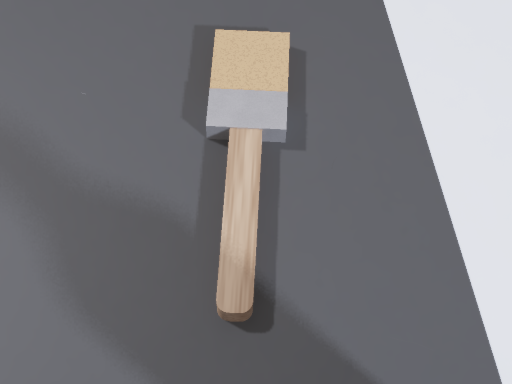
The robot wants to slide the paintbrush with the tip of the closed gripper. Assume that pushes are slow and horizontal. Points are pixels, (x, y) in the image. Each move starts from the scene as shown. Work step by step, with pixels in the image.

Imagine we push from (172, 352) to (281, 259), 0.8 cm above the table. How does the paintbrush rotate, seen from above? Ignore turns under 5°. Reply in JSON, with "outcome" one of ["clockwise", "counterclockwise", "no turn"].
Center of mass: (246, 135)
Looking along the push, its line passes 6.9 cm right of the center of mass.
Pushing on the right turns it counterclockwise.
Answer: {"outcome": "counterclockwise"}

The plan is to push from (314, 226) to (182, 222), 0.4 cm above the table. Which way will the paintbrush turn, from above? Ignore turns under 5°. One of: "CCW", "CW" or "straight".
Center of mass: (246, 135)
Looking along the push, its line passes 5.5 cm left of the center of mass.
Pushing on the left turns it clockwise.
Answer: CW

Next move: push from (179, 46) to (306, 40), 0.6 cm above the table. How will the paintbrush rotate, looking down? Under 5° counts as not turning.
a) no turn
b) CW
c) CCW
Center of mass: (246, 135)
Looking along the push, its line passes 6.7 cm left of the center of mass.
Pushing on the left turns it clockwise.
Answer: b
